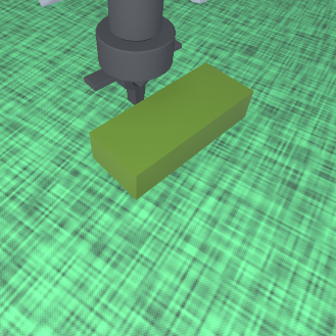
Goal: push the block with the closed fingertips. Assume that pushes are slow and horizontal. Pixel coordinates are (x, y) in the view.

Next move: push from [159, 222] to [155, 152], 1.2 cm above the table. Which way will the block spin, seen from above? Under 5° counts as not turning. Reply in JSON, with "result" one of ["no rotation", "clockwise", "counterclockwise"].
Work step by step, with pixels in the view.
In the view, it goes mostly up.
The center of mass is at [174, 123]. Projected to the push's height, it's at [174, 128].
The push's line passes left of the center of mass.
Pushing up, left of the center of mass, turns it clockwise.
Answer: {"result": "clockwise"}
